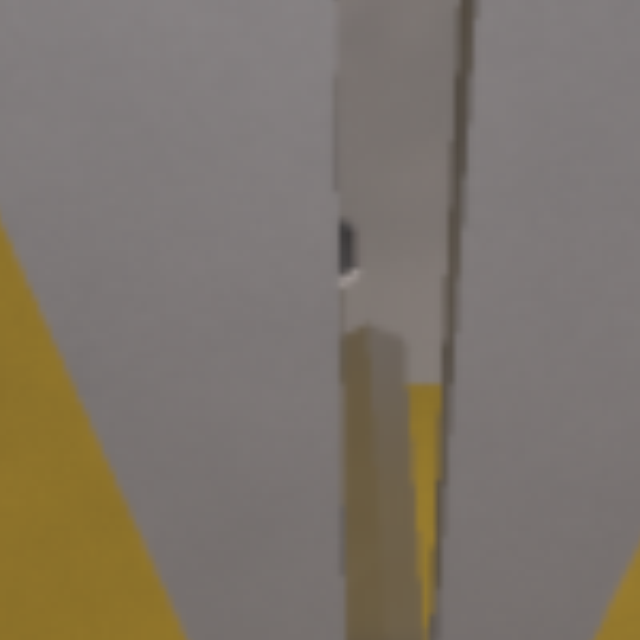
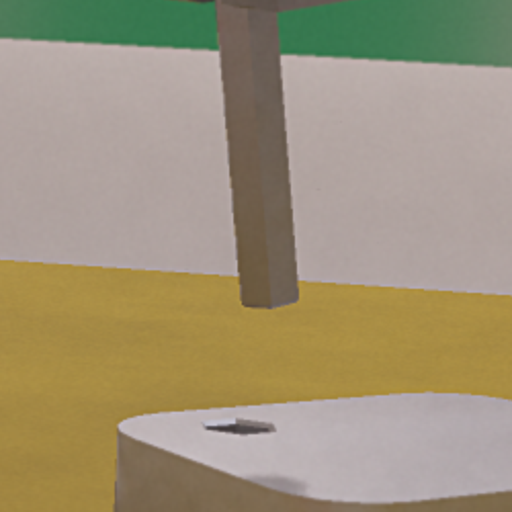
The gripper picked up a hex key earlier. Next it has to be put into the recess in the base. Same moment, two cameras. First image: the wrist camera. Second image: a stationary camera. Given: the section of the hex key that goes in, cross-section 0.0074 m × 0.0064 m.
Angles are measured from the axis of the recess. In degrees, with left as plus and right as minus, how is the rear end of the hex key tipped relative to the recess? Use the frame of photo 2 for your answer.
+8°

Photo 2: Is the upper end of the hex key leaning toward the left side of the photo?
Yes

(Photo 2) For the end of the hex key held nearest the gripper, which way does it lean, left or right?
left

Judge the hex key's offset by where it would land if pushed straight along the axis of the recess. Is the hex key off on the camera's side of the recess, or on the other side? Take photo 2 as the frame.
the camera's side

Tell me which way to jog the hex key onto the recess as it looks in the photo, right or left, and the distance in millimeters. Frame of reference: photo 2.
Left, 2.7 millimeters

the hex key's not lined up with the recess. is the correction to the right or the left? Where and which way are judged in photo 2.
to the left

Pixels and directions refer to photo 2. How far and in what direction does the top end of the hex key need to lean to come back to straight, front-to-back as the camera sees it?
7° away from the camera
